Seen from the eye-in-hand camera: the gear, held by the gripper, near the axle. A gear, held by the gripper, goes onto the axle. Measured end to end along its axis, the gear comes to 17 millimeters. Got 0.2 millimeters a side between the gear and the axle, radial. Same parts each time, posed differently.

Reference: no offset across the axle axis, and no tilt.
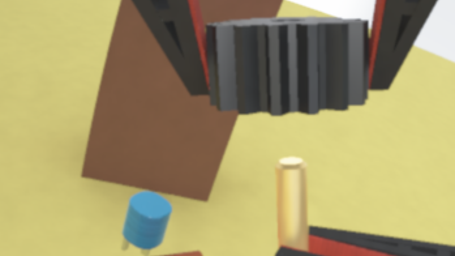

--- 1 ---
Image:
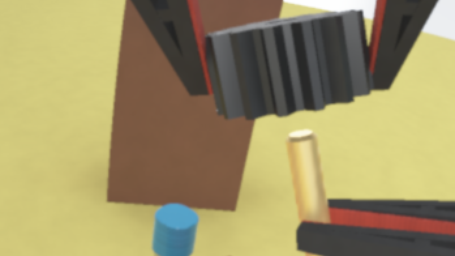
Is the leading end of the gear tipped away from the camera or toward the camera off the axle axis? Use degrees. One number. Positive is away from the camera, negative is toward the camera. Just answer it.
0.0
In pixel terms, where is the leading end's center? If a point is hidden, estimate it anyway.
(295, 98)
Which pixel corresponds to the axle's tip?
(300, 133)

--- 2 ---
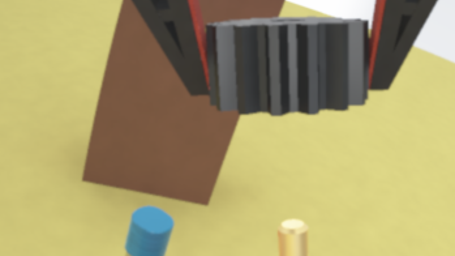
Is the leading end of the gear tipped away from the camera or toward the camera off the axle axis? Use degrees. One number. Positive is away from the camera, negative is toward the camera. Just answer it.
-0.1
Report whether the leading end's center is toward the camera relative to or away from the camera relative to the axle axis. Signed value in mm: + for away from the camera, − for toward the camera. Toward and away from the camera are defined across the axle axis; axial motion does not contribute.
0
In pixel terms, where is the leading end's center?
(289, 99)
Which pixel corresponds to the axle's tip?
(292, 223)

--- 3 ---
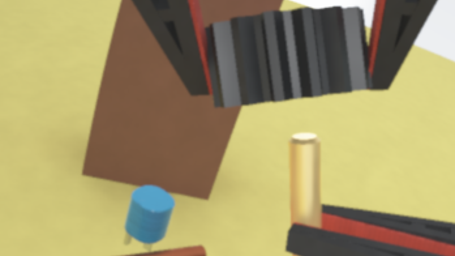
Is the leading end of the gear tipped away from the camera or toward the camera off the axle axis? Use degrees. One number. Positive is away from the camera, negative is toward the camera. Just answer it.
-7.8
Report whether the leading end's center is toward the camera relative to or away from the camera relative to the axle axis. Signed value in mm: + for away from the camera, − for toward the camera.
-1
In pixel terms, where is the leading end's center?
(293, 96)
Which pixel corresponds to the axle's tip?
(304, 136)

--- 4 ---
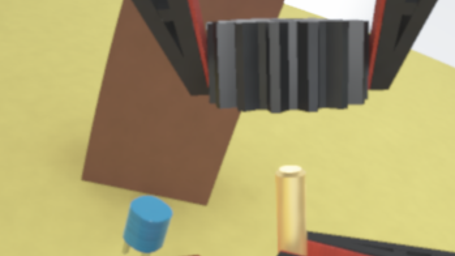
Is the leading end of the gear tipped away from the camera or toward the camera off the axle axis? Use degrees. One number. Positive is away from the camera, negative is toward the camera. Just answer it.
-1.0
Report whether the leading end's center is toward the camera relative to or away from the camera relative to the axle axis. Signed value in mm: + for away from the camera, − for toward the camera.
-4
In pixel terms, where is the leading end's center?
(288, 98)
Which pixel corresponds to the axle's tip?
(290, 168)

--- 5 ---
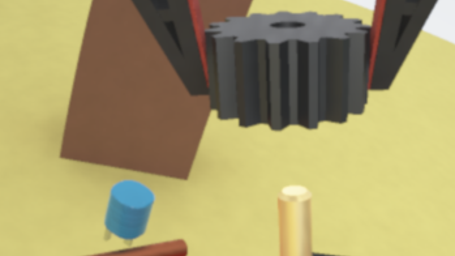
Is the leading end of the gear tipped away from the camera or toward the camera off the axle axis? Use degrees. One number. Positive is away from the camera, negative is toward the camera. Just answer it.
+5.2
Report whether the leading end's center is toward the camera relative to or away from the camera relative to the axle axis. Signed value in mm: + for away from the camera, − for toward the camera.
+12
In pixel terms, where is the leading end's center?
(288, 102)
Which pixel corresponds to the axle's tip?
(294, 190)
